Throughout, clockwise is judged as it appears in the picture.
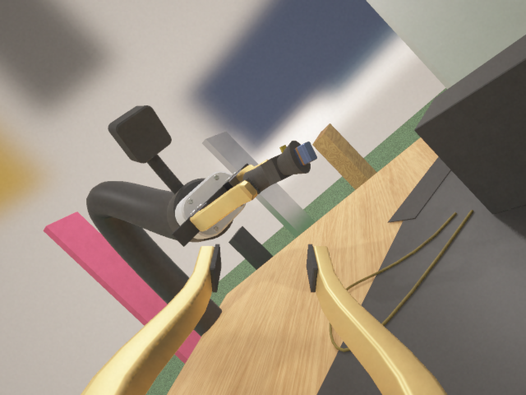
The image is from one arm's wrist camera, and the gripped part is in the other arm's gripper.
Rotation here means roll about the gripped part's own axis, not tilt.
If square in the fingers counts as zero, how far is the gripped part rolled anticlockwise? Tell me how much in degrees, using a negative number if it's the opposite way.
-17

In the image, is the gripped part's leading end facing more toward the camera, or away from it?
Toward
